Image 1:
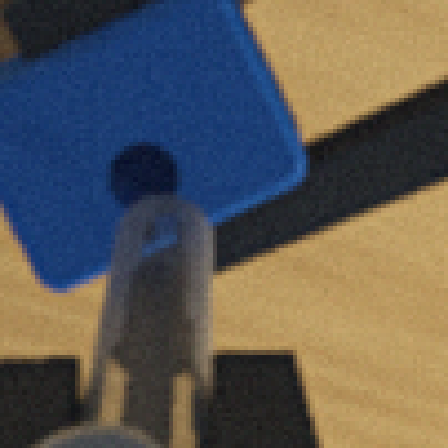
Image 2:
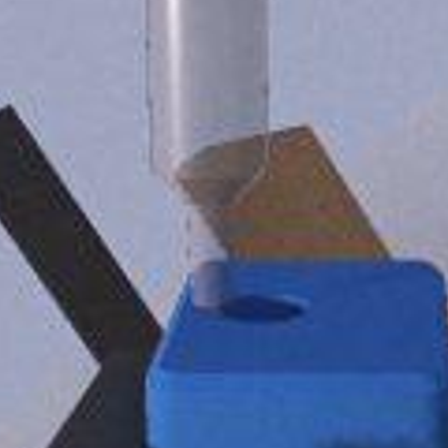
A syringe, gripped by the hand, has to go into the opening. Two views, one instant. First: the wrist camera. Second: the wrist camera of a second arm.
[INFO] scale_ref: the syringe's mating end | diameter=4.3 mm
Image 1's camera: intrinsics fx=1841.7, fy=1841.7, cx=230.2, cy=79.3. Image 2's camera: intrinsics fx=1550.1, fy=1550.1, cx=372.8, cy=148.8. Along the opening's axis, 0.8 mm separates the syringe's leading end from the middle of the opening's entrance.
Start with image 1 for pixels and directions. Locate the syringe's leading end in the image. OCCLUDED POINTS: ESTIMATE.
(167, 211)
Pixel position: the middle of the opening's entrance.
(143, 178)
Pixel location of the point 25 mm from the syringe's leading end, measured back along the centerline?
(160, 278)
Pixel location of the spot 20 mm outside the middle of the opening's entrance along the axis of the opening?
(135, 226)
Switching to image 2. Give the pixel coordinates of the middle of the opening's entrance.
(263, 308)
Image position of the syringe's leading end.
(212, 301)
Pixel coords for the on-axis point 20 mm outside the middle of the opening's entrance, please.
(260, 80)
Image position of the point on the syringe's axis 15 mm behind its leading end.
(208, 131)
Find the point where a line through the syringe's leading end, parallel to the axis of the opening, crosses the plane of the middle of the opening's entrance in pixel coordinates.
(212, 310)
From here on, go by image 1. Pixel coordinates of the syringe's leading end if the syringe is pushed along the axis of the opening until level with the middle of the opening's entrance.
(167, 209)
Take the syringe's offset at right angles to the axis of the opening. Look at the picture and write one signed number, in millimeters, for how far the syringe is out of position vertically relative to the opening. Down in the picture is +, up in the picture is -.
+3.6 mm
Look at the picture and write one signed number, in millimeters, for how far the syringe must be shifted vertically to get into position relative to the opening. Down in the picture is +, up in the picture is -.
-3.6 mm
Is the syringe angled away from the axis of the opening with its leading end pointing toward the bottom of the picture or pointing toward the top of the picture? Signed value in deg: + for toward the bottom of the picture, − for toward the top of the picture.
0
